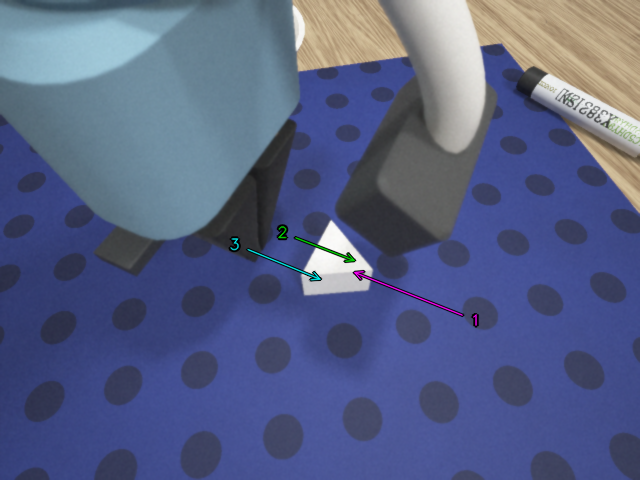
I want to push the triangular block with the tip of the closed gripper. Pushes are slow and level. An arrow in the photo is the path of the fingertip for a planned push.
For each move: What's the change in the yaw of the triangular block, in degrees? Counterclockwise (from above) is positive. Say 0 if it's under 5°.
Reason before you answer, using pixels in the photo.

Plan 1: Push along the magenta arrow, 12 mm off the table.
Center of mass: (334, 265)
Path: (462, 315) to (354, 272)
The line of the push goes through the center of mass.
That leaves almost no lever to turn it.
Answer: 0
